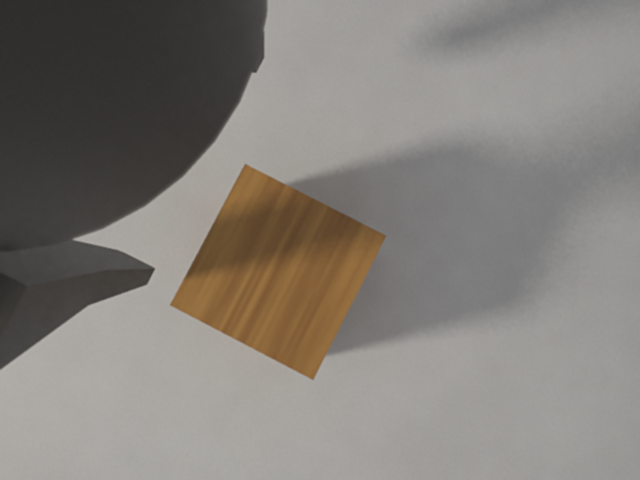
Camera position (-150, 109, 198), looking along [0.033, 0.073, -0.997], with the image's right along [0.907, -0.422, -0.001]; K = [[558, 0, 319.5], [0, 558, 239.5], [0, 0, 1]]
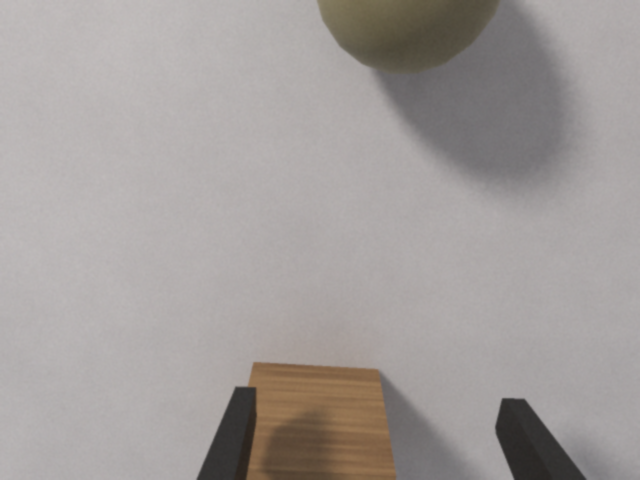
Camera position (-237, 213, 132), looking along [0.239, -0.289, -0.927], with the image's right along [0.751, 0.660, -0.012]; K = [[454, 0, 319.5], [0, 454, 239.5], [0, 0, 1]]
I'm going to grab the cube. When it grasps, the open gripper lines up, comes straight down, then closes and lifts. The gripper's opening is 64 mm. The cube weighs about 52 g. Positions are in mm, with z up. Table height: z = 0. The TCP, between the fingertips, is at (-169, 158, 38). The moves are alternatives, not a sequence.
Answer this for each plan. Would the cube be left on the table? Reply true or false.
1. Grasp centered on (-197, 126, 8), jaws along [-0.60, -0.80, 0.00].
true
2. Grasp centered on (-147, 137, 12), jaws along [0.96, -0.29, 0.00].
true
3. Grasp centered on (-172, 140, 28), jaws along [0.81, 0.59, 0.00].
false
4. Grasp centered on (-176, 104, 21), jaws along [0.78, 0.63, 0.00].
true
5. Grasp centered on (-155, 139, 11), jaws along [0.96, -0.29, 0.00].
true
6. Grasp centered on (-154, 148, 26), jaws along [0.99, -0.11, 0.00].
true
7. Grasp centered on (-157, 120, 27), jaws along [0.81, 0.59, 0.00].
false
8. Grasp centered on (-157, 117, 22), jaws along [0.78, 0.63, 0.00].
false
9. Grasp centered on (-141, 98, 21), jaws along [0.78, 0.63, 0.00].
false
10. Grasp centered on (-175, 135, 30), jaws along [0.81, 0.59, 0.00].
false
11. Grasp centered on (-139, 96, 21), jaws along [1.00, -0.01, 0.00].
true
